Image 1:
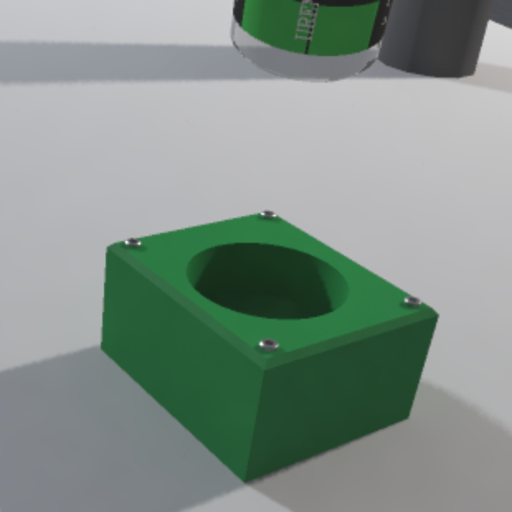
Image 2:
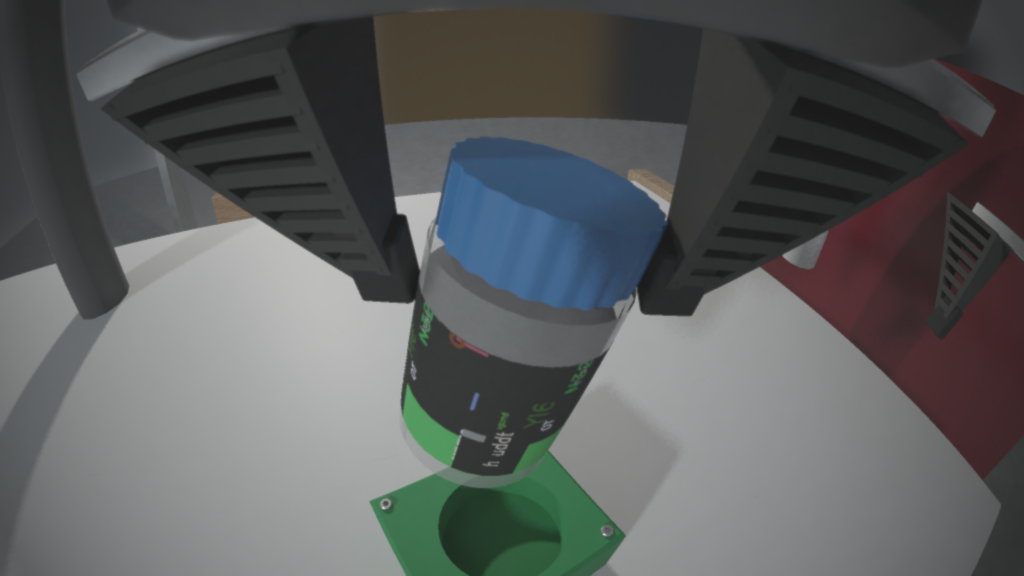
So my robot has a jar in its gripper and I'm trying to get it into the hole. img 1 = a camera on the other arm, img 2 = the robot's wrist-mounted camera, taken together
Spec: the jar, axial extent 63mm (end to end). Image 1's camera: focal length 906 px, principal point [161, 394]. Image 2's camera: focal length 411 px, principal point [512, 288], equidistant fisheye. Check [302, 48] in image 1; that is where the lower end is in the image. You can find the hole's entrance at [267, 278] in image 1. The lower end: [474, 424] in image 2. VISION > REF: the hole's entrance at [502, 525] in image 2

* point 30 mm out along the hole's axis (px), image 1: [284, 174]
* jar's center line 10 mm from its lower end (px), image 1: [310, 8]
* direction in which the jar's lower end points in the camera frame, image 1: [-0.07, 0.67, 0.74]
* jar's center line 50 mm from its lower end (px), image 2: [537, 247]
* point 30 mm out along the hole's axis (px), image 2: [504, 486]
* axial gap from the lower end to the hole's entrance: 59.6 mm
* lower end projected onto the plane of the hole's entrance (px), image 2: [479, 522]
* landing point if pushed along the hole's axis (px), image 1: [266, 265]

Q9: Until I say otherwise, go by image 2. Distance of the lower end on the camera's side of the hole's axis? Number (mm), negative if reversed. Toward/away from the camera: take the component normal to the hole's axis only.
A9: -0.9

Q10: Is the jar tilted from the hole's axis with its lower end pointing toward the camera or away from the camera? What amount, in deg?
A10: away, 1 degree

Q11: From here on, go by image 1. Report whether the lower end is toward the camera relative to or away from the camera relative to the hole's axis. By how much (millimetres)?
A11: away, 8.0 mm

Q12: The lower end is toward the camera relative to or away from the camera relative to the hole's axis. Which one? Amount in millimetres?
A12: away, 8.0 mm
